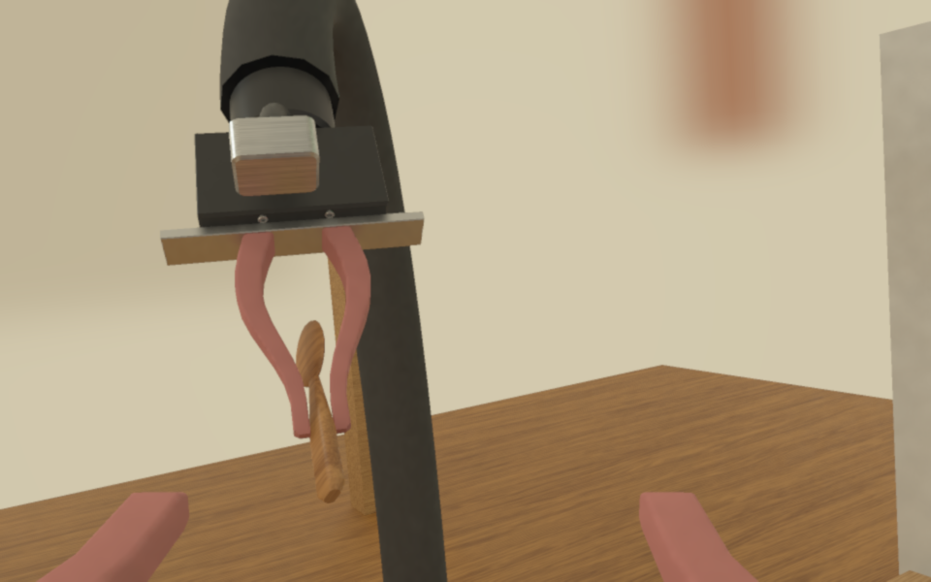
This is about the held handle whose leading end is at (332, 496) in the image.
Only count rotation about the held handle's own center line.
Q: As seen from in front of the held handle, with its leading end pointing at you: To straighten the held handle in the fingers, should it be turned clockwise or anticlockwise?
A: anticlockwise
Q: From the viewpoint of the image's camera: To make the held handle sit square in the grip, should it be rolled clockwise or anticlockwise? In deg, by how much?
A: anticlockwise, 30 degrees
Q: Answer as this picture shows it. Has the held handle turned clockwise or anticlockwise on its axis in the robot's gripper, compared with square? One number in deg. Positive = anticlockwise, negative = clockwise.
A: -30
